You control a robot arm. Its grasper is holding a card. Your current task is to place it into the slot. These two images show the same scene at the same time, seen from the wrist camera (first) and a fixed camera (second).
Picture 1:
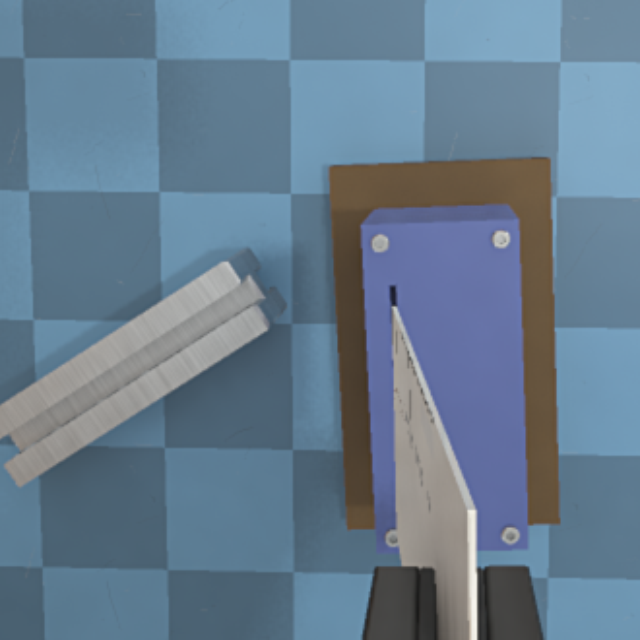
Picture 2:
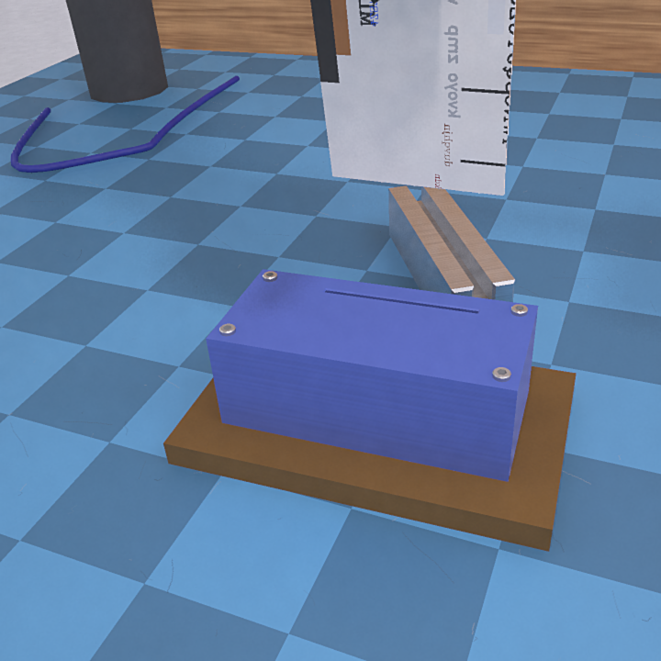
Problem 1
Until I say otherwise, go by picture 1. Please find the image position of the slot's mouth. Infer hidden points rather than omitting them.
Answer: (396, 376)
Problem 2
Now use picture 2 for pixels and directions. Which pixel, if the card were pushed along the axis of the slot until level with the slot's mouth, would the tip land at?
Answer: (415, 308)
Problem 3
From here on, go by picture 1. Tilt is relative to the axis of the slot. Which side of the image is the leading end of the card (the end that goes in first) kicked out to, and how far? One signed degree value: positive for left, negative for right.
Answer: 10°
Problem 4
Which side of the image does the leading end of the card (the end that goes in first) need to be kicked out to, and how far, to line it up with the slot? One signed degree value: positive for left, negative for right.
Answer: -10°
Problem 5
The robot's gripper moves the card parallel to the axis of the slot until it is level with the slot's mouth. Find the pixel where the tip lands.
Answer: (407, 354)
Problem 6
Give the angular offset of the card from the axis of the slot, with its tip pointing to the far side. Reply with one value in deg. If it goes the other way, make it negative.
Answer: 3
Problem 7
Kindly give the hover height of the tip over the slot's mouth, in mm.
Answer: 45 mm
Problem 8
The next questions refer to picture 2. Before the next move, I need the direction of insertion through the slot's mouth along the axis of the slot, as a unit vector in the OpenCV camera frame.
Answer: [0.06, 0.82, 0.57]
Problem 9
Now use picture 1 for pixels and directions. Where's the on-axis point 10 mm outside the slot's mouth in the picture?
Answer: (393, 389)
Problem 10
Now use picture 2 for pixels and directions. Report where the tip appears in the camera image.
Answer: (415, 185)
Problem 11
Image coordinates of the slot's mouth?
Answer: (399, 300)
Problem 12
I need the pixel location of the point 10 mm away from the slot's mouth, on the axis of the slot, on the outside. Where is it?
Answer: (398, 275)
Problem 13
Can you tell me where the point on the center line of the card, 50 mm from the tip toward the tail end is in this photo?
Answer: (409, 23)
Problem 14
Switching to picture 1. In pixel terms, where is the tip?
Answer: (396, 420)
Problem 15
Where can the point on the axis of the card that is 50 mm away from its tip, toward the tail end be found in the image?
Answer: (426, 550)
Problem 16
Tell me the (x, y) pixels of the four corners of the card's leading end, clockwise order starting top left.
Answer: (392, 312), (396, 311), (400, 526), (396, 526)
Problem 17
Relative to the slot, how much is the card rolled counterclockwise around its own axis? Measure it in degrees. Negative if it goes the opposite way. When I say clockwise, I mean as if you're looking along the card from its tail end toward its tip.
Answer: -1
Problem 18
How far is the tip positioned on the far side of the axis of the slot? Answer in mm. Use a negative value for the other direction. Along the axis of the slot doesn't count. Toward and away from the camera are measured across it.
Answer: -7
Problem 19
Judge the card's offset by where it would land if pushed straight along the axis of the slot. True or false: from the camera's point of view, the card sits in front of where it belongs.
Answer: True
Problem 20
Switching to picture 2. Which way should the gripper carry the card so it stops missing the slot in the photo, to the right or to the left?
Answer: It should carry it to the left.
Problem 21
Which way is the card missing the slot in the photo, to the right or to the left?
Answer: It's missing it to the right.
